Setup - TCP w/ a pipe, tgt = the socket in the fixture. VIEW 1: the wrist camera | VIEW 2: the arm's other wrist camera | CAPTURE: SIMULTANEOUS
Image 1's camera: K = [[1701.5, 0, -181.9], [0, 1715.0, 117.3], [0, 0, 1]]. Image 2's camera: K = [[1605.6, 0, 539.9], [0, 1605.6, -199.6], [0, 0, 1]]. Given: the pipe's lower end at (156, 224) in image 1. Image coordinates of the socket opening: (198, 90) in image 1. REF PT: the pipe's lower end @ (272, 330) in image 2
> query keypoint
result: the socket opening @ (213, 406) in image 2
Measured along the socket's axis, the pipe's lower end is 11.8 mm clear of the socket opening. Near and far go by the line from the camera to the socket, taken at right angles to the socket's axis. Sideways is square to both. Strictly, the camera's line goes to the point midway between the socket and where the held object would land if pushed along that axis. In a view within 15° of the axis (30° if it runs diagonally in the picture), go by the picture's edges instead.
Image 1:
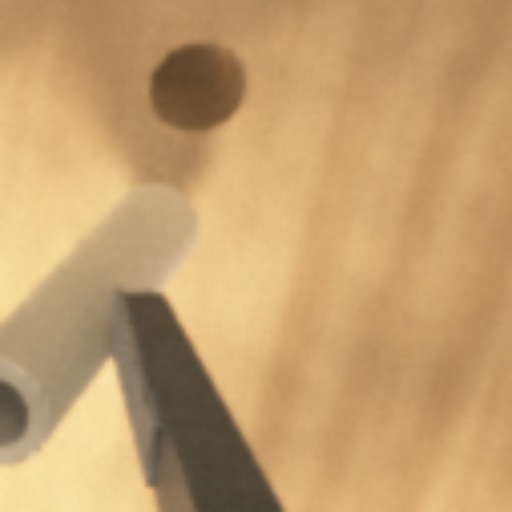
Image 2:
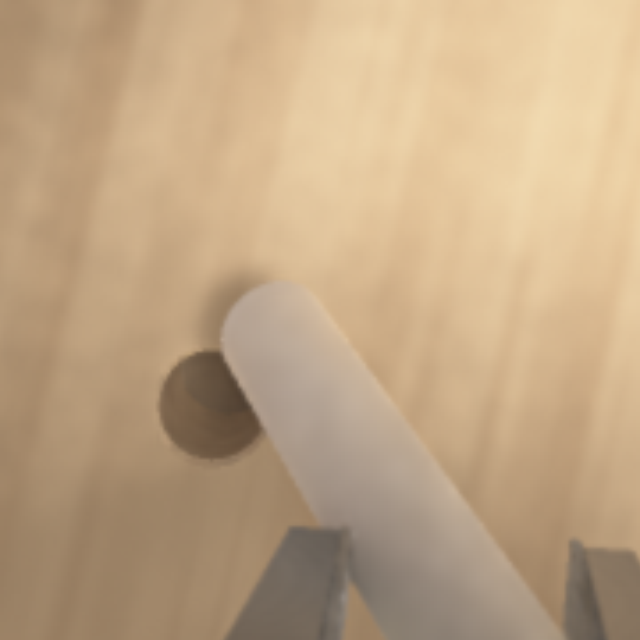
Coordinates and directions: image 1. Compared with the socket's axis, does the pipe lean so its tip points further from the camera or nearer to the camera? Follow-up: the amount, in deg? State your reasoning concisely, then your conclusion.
Tip at (156, 224)
50 mm back along its center line: (17, 385)
If it were straight, that would be at (244, 485)
The difference has a component of 138.2 px nearer to the camera
At about 9.43 px/mm, that's 138.2 / 9.43 = 14.7 mm
Its tail end leans asin(14.7 / 50) = 17° that way, so its tip points further from the camera
Final answer: Further, 17°
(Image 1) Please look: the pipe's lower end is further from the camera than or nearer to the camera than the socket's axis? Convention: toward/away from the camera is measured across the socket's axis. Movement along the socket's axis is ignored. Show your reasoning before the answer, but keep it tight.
Image 1: tip at (156, 224), socket at (198, 90)
Image 2: tip at (272, 330), socket at (213, 406)
Let g be the gap along the axis, d the offset away from image 1's camera, and s the offset to the right in image 1
s ≈ -10.2 mm
In image 1 it looks 12.2 mm out along the axis: 0.43 g + 0.9 d + 0.05 s = 12.2
In image 2 it looks -8.2 mm out along the axis: 0.34 g - 0.73 d + 0.59 s = -8.2
Solving: g = 11.8 mm, d = 8.5 mm
Final answer: Further
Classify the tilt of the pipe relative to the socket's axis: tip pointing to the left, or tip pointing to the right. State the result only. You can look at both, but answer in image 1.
Right
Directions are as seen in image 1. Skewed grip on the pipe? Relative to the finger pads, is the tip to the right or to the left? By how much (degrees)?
Right, 25°
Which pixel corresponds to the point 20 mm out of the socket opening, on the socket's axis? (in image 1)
(231, 163)
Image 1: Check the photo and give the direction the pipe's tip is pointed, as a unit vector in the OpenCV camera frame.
[0.43, -0.23, 0.87]
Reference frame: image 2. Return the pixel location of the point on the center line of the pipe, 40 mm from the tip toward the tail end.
(430, 573)
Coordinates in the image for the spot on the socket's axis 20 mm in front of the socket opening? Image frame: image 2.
(182, 482)
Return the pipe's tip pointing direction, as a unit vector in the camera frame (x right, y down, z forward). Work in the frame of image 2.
[-0.44, -0.16, 0.88]
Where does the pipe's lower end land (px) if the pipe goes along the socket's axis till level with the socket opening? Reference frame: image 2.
(284, 296)
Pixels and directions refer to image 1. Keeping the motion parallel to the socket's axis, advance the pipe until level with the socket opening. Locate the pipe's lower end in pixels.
(141, 180)
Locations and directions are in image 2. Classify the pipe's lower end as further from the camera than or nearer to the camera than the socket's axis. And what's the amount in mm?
Nearer, 12.9 mm
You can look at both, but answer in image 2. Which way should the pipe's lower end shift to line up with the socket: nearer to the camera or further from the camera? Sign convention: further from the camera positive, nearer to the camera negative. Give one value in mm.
12.9
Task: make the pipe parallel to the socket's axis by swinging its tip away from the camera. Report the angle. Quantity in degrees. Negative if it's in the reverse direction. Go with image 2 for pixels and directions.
3
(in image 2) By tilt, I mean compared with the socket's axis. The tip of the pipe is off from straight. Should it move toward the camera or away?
away
